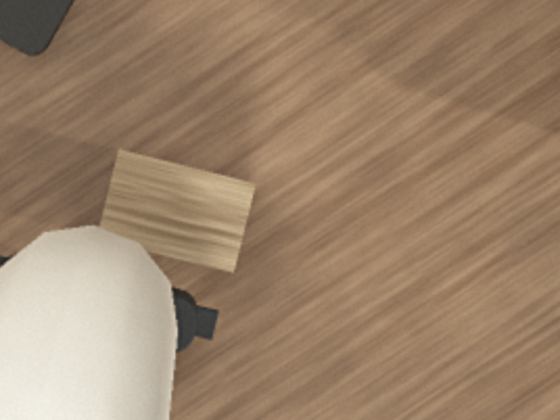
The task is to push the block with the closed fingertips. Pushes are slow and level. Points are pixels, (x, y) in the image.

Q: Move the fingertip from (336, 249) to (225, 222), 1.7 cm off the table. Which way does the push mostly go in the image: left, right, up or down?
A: left

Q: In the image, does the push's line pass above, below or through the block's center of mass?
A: Through it

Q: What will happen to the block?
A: It slides along with almost no turn.
